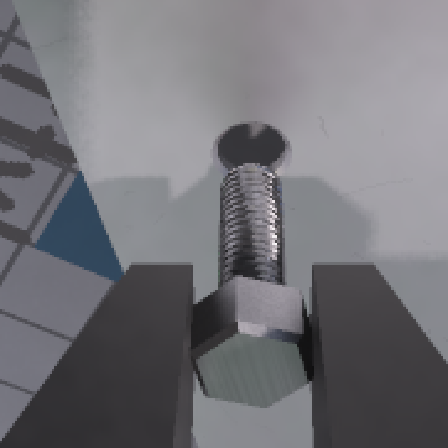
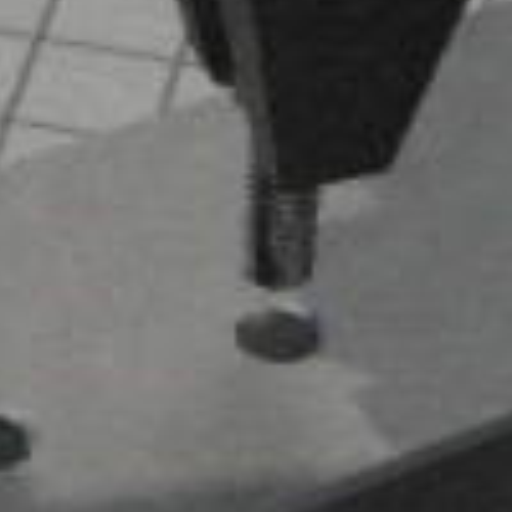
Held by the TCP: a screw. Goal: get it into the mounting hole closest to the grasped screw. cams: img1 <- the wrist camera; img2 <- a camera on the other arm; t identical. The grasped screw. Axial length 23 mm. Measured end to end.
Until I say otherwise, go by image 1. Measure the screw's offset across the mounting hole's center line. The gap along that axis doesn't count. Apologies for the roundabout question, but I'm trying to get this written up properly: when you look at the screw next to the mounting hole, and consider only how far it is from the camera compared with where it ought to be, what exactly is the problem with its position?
It's too close to the camera
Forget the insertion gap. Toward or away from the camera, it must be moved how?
Away from the camera
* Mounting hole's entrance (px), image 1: x=251, y=154
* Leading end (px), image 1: x=251, y=187
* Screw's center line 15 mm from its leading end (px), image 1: x=252, y=298
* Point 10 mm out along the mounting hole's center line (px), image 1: x=251, y=219
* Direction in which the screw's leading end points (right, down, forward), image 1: [-0.01, -0.70, 0.72]
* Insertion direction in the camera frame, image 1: [0.00, -0.70, 0.72]
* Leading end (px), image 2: x=275, y=272
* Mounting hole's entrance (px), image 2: x=278, y=331
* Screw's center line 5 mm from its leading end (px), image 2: x=280, y=221
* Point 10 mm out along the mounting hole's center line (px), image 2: x=287, y=232
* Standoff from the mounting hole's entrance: 6.2 mm
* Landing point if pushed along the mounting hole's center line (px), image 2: x=270, y=333
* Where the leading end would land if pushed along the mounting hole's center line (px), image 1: x=251, y=148
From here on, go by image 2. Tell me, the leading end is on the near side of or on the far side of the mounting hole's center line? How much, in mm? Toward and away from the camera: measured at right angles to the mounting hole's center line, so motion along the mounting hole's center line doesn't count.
0.3 mm to the near side
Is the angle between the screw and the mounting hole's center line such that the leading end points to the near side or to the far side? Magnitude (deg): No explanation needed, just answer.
0.3° to the near side
